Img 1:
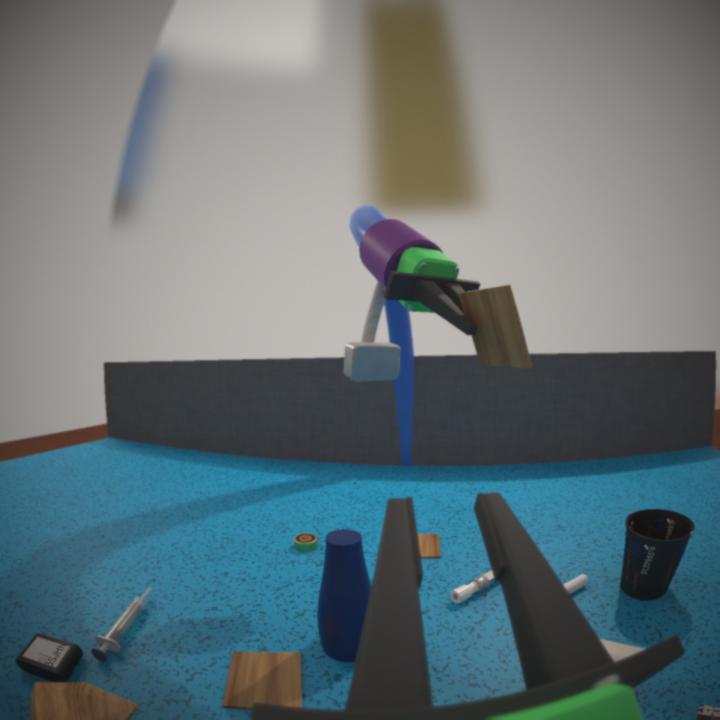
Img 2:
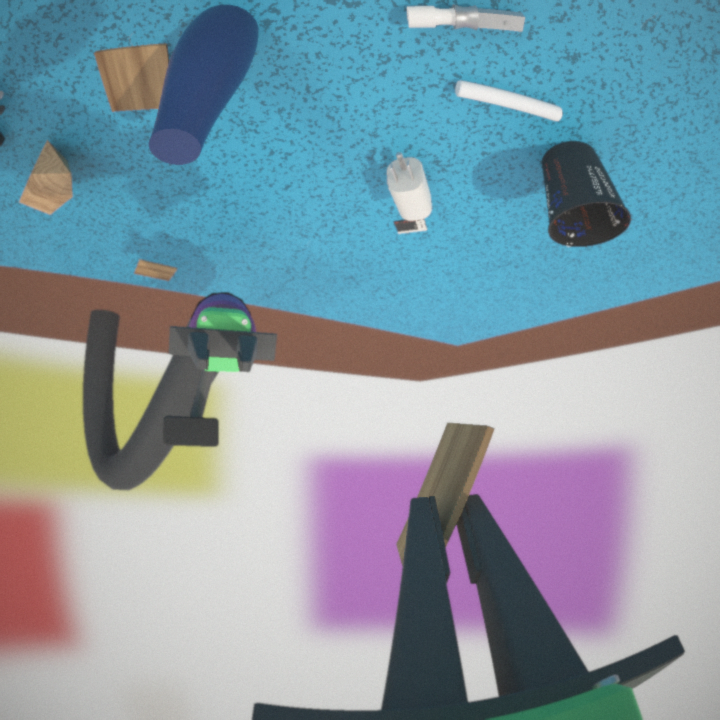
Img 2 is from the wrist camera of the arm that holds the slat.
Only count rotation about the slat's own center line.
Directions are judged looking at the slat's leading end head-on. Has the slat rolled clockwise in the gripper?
no

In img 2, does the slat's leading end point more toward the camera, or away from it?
away
